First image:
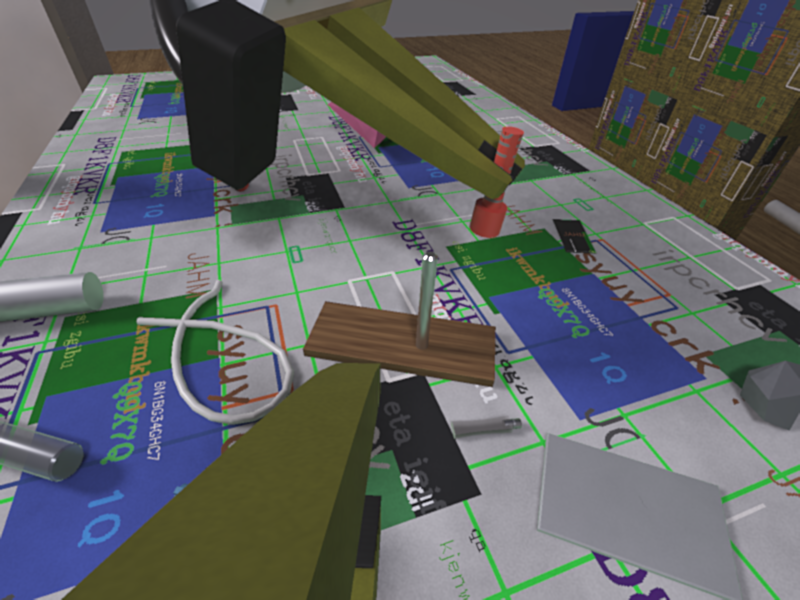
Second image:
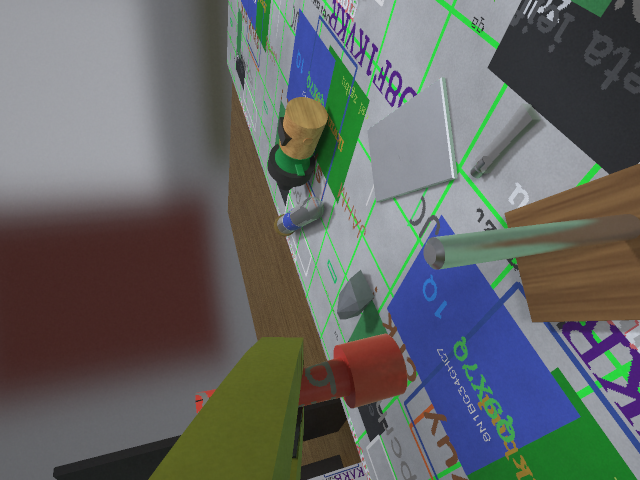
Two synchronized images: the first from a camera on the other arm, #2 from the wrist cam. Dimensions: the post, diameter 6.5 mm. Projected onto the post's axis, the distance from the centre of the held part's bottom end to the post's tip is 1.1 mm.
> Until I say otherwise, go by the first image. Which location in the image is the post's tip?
[430, 254]
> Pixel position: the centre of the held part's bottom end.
[484, 229]
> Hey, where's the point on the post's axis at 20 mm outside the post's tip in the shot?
[434, 212]
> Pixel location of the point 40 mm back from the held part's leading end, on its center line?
[509, 141]
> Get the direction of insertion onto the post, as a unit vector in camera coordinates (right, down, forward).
[-0.02, 0.74, 0.67]
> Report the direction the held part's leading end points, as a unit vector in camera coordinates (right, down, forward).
[-0.11, 0.75, 0.65]
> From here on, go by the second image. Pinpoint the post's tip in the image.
[429, 254]
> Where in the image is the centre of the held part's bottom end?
[393, 363]
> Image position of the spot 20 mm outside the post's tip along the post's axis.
[335, 267]
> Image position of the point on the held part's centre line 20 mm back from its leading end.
[312, 384]
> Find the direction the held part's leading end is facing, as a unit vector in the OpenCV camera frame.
[0.95, -0.15, 0.27]
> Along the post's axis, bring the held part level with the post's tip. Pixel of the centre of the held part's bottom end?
[397, 362]
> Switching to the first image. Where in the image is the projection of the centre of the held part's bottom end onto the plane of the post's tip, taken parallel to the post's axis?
[484, 231]
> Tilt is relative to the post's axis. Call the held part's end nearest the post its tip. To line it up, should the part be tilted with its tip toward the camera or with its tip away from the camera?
Tilt it 2° with its tip away from the camera.
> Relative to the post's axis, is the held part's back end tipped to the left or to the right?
right
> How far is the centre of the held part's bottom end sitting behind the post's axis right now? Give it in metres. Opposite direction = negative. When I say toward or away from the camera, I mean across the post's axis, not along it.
+0.0222
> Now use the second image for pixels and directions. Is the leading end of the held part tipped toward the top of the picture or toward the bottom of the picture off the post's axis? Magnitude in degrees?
up, 2°
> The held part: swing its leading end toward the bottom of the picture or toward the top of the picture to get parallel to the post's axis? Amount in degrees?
down, 2°
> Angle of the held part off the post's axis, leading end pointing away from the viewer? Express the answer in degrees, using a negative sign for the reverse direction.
-5
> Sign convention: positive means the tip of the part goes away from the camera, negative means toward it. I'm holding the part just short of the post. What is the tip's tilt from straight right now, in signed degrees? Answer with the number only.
-5
